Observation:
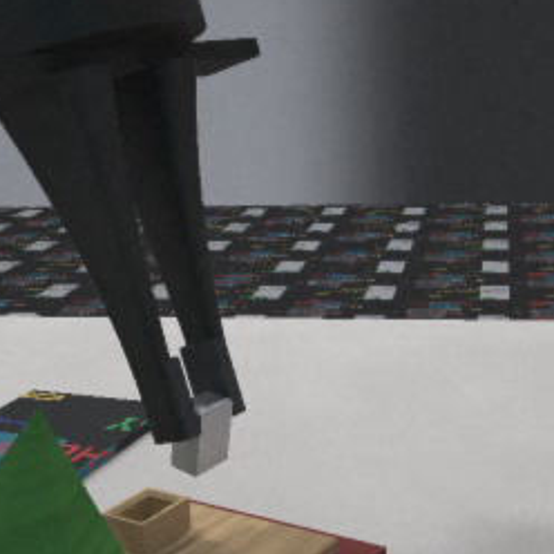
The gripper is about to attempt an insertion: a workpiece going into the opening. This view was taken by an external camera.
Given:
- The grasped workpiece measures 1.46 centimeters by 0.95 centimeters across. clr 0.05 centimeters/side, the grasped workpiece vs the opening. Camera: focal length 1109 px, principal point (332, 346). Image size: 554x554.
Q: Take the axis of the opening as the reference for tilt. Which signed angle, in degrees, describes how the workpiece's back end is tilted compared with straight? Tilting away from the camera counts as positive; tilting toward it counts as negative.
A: -7.4°

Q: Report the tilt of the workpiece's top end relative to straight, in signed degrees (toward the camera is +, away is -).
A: +7.4°

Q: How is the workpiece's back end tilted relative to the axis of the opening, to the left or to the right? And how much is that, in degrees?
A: right, 7.5°

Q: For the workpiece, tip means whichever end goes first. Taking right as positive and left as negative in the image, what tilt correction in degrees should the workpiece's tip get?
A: 7.5°

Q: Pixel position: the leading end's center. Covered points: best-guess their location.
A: (199, 464)

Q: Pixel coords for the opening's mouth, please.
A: (145, 505)

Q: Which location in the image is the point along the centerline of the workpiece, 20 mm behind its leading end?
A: (204, 402)

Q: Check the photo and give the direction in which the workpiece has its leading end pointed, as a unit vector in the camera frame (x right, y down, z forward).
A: [-0.12, 0.91, 0.39]

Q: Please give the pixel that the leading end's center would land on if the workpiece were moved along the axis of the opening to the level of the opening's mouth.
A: (201, 496)
